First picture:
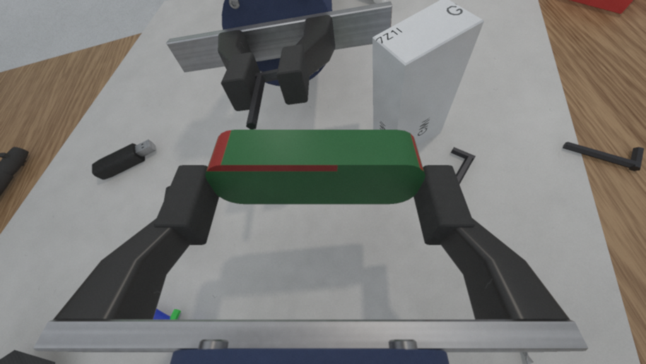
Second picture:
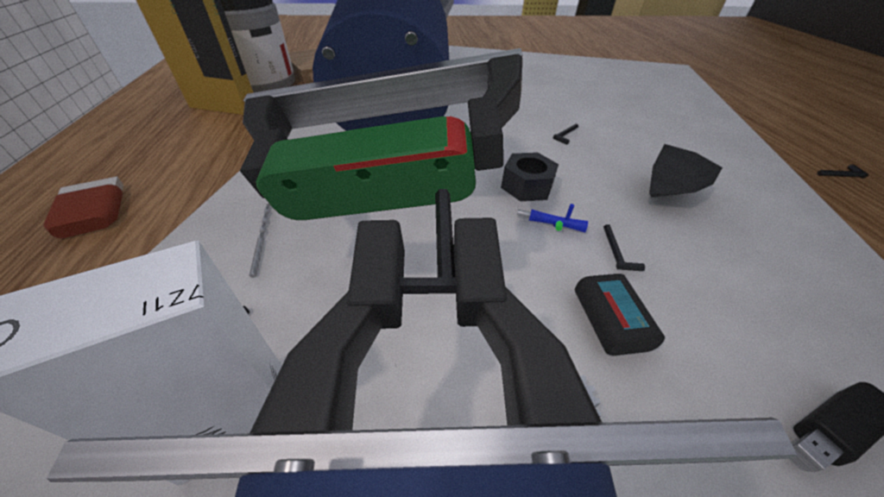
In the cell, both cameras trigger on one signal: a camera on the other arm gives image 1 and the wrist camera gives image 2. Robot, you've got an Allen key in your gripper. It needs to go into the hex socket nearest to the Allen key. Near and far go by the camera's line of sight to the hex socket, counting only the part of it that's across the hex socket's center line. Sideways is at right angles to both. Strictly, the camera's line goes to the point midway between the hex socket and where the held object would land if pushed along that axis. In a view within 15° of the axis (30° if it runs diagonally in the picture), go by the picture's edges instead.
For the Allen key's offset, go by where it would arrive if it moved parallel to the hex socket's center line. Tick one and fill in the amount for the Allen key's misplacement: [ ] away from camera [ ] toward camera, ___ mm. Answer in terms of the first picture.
Away from camera, 2 mm
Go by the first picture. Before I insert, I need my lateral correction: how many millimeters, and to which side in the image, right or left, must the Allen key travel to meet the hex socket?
1 mm, left
